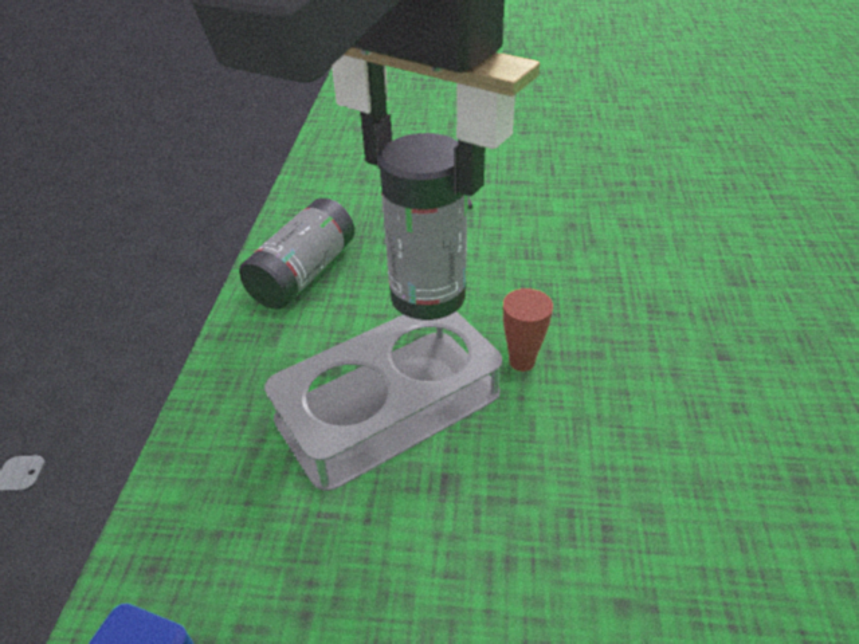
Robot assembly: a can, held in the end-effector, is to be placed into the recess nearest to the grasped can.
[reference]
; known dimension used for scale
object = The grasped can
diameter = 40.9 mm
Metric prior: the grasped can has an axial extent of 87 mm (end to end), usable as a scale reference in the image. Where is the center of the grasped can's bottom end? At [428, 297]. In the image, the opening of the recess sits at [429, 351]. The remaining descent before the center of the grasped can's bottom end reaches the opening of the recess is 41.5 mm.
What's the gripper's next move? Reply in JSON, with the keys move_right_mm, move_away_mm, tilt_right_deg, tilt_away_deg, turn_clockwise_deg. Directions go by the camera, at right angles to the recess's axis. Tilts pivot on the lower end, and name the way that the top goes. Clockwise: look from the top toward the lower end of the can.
{"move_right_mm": -0.2, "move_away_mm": -0.2, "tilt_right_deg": 0, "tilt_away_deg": 0, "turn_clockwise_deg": 0}
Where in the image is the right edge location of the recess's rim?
[468, 350]
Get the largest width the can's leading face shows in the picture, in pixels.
68 px
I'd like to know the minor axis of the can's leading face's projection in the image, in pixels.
44 px
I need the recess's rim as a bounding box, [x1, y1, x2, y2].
[391, 324, 468, 380]
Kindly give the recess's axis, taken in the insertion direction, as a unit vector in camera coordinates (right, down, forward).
[0.02, 0.73, 0.68]
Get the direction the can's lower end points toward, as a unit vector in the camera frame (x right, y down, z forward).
[0.02, 0.73, 0.68]
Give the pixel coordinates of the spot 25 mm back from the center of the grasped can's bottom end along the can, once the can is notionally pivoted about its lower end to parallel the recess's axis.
[426, 261]
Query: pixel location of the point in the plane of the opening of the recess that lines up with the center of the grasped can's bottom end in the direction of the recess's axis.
[430, 351]
